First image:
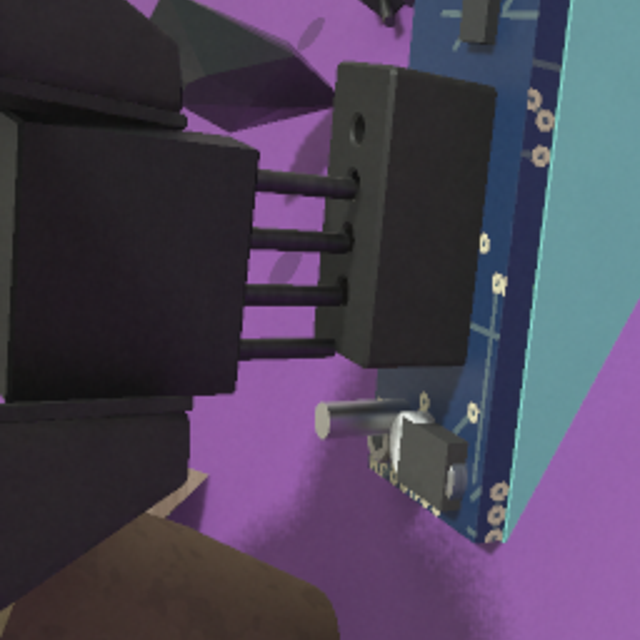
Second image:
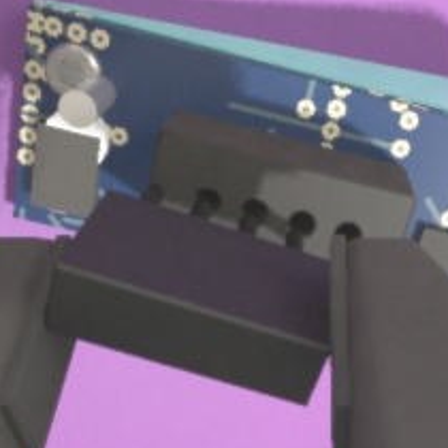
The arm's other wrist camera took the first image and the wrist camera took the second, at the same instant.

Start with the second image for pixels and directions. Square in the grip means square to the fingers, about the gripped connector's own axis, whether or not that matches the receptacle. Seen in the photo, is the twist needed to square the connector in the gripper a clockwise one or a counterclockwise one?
It's a counterclockwise twist.

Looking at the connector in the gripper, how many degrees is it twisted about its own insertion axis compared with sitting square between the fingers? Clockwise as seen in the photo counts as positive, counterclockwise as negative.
19°
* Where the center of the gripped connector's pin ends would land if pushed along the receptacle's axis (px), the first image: x=347, y=270
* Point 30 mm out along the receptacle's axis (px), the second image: x=261, y=369
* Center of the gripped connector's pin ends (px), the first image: x=341, y=269

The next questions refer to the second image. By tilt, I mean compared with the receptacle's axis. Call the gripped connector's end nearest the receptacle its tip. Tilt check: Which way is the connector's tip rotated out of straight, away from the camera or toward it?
The tip is rotated 2° toward the camera.

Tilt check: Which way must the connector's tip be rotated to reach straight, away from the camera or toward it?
The tip must be rotated 2° away from the camera.

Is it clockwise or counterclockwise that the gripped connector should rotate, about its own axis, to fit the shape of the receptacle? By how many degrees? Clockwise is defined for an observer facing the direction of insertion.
5 deg counterclockwise
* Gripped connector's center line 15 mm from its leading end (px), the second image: x=205, y=281

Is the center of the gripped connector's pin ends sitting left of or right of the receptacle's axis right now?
Left

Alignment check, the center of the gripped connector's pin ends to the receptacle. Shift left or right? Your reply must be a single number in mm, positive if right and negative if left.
5.4
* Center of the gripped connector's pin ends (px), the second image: x=225, y=215
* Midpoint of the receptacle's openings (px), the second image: x=277, y=218
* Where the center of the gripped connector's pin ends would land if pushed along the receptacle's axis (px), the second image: x=226, y=213
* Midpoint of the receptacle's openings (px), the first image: x=349, y=211
